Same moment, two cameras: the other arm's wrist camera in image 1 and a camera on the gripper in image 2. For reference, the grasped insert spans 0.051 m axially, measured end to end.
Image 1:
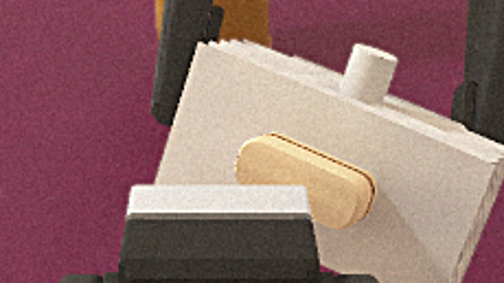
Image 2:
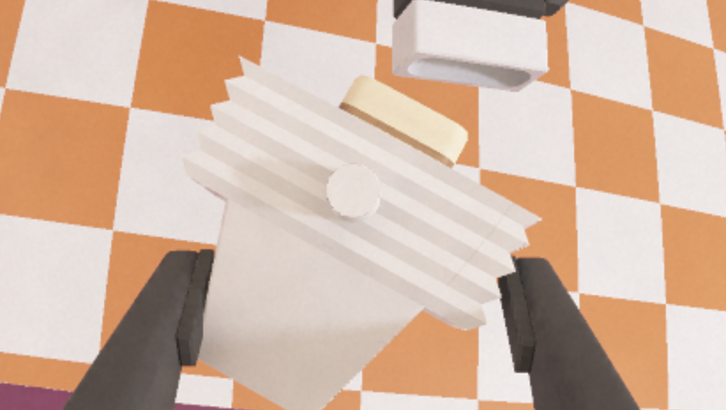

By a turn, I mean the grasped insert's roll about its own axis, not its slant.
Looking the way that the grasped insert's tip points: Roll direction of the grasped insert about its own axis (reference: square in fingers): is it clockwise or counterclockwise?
Counterclockwise
